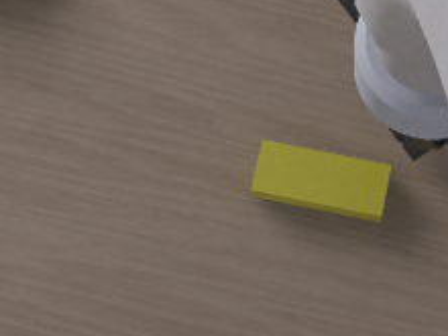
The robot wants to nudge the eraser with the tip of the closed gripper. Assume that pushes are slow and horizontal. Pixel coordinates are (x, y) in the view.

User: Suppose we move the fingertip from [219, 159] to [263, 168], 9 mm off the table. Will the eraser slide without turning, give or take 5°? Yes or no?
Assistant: Yes
